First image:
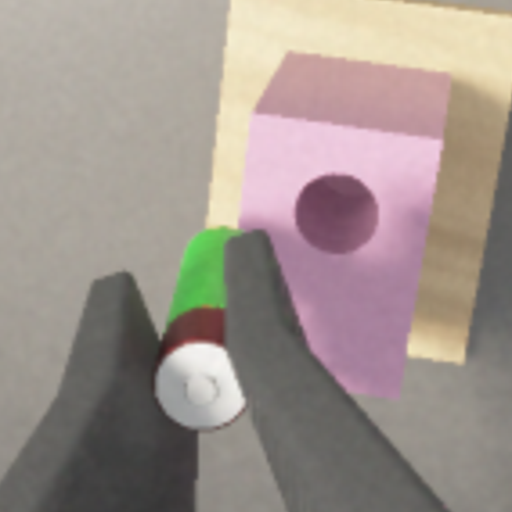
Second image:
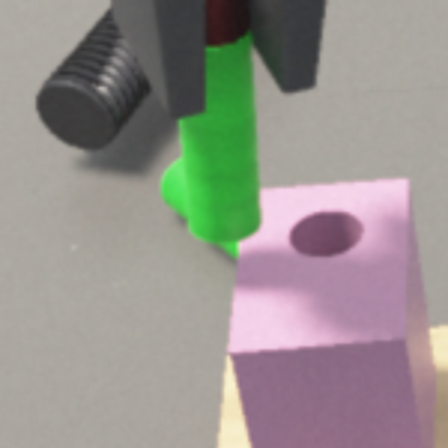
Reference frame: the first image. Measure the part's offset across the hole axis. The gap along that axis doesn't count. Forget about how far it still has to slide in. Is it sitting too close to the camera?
No
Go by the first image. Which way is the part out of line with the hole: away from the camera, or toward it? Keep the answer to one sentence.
It is out of line away from the camera.
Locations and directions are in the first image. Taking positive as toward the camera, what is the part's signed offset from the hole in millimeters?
-9.3 mm
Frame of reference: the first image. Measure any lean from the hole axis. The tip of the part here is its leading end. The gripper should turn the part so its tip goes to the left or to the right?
So the tip goes to the right.
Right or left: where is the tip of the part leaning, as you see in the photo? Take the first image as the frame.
left
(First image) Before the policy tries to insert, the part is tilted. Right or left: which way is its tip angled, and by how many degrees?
Left, 4.8 degrees
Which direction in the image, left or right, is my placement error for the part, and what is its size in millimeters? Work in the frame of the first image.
Left, 11.1 mm
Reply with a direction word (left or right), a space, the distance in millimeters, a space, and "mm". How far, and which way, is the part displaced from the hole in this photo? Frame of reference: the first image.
left 11.1 mm
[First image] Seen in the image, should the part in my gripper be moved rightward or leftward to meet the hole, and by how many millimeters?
Rightward, 11.1 mm
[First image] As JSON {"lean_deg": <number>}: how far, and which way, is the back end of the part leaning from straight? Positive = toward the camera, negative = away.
{"lean_deg": 4.6}
